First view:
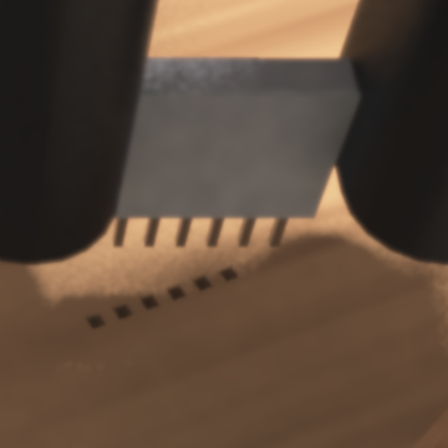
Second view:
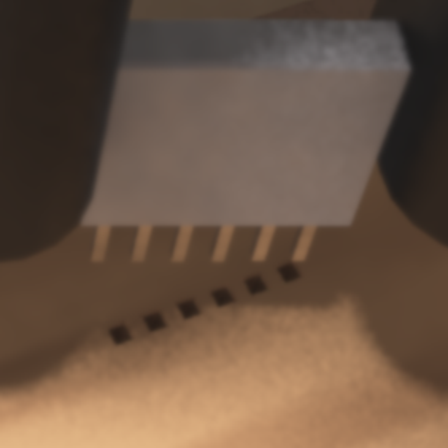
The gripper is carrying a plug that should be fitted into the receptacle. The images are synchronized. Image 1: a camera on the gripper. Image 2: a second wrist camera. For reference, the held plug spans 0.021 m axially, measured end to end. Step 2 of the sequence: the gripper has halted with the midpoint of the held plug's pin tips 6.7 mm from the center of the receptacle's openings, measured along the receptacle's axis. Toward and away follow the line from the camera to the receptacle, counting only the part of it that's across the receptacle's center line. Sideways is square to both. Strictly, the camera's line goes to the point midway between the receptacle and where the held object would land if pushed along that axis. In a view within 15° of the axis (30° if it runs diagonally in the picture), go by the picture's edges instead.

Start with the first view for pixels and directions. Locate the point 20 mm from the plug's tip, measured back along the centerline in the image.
[240, 81]
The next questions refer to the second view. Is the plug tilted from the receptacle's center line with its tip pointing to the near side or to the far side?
near side
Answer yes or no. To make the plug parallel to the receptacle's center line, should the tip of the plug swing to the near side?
no
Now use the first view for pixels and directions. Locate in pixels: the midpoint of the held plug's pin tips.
[195, 242]
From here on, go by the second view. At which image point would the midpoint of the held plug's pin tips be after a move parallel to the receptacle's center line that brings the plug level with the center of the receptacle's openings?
[176, 305]
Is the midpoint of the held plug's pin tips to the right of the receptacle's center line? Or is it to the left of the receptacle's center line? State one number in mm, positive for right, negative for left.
-1.7
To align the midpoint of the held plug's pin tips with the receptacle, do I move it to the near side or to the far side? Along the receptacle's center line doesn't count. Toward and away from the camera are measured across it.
far side
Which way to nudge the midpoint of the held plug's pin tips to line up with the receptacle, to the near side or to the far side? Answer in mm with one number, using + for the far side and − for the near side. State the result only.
1.1
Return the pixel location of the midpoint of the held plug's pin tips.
[196, 255]
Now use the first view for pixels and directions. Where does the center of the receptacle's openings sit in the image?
[163, 296]
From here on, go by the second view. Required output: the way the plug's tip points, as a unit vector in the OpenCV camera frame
[-0.02, 0.60, 0.80]
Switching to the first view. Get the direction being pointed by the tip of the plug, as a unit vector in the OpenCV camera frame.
[-0.02, 0.60, 0.80]
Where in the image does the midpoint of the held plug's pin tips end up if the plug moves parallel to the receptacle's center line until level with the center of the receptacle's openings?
[186, 293]
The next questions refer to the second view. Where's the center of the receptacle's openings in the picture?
[205, 302]
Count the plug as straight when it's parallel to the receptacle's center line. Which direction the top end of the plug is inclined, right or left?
It is inclined to the left.
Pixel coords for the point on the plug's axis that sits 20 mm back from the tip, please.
[255, 50]
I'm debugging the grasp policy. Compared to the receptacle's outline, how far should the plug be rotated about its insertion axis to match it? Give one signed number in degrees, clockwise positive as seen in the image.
-22°
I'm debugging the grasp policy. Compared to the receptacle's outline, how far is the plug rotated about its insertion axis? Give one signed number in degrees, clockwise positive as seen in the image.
22°
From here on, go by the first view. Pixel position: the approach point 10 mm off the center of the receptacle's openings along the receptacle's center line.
[176, 218]
